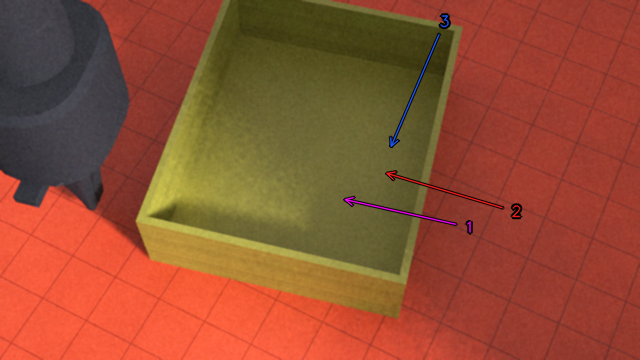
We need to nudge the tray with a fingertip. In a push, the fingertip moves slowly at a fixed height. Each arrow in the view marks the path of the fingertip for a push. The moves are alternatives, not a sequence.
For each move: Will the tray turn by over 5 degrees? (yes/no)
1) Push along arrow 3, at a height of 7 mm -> yes
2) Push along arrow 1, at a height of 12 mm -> yes
